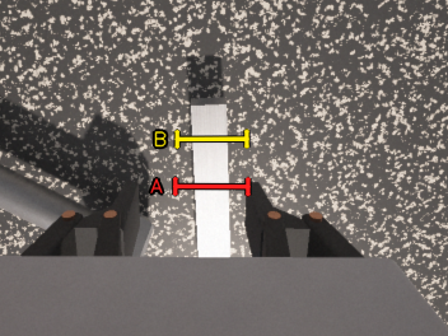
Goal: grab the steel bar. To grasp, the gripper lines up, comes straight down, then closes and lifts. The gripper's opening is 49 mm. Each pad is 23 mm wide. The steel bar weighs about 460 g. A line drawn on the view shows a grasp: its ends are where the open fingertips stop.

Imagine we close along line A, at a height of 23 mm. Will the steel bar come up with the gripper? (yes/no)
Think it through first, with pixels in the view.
Open fingertips: (175, 186) and (248, 186)
Way in: clear.
Between the pads: nothing. They close 4 mm short of it.
Answer: no
